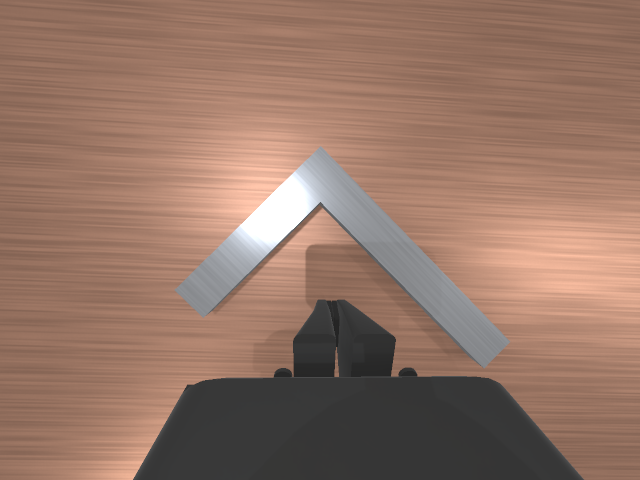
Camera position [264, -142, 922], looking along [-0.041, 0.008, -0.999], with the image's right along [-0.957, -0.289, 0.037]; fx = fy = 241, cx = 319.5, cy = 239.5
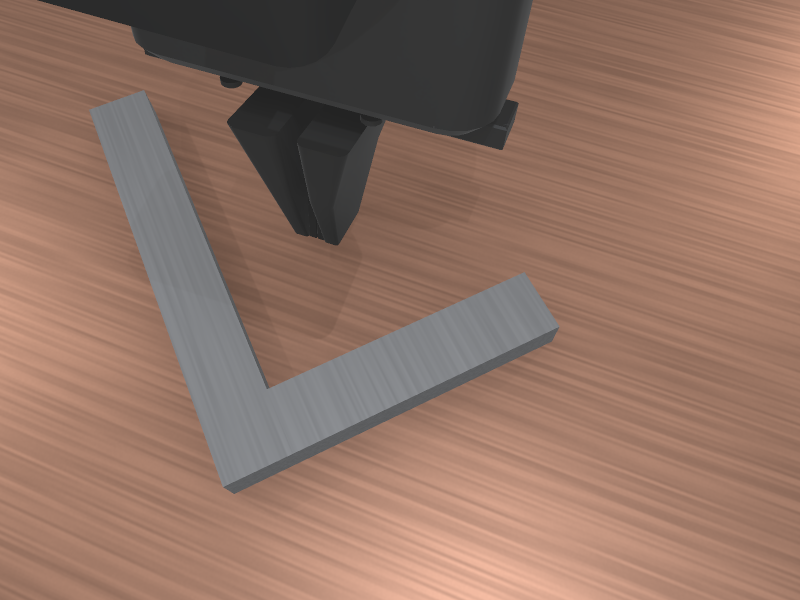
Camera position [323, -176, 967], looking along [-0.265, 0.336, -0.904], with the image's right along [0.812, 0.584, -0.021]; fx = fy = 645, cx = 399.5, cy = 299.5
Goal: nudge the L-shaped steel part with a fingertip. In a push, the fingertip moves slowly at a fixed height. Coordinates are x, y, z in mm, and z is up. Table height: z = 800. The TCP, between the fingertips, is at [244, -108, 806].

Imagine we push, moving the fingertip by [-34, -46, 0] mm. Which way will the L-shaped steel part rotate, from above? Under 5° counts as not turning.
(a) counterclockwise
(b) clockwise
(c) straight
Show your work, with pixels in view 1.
The push goes from [330, 313] to [424, 242].
In view 1, it goes mostly right.
The center of mass is at [345, 253].
The push's line passes below the center of mass.
Pushing right, below the center of mass, turns it counterclockwise.
Answer: a

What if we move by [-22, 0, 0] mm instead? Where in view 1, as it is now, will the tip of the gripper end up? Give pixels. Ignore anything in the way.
[374, 326]

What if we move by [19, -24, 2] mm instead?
[306, 254]

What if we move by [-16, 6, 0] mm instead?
[358, 333]
